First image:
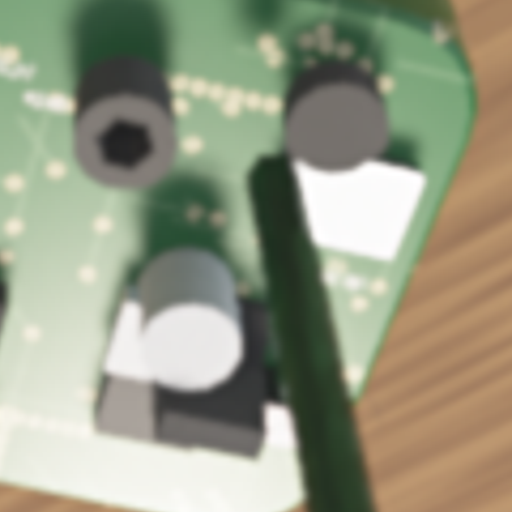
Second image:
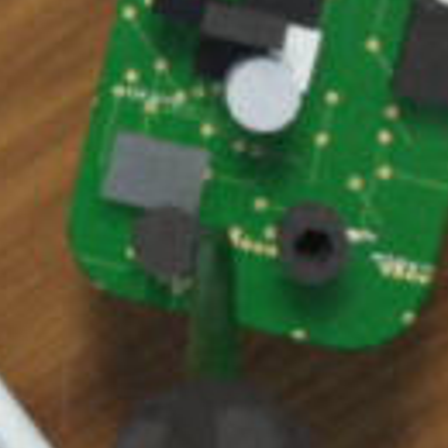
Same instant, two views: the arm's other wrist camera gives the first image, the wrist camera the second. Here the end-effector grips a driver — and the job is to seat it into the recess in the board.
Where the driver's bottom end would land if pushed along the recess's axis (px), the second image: (213, 237)
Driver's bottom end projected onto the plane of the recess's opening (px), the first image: (270, 159)
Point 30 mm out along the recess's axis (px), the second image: (343, 323)
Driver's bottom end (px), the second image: (213, 240)

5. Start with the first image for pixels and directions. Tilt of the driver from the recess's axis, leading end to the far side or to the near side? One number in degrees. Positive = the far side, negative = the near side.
0
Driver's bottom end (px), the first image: (272, 173)
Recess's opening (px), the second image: (313, 247)
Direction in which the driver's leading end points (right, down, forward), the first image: [-0.04, -0.63, 0.78]
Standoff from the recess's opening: 2 mm
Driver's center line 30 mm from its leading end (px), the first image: (329, 455)

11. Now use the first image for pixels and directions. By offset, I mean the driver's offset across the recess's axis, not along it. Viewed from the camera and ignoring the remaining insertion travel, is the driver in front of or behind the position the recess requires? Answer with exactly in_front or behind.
behind
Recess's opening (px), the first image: (125, 144)

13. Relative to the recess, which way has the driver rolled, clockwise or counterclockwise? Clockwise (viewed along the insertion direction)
Counterclockwise

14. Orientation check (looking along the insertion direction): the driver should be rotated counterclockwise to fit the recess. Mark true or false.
False
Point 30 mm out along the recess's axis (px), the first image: (136, 422)

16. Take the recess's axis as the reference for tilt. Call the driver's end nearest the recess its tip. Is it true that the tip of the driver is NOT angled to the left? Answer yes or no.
no

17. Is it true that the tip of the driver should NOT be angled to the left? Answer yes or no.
yes
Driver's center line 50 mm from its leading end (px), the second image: (212, 390)

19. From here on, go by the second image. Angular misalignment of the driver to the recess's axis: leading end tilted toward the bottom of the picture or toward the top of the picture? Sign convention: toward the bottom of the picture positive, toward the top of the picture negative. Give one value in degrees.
0
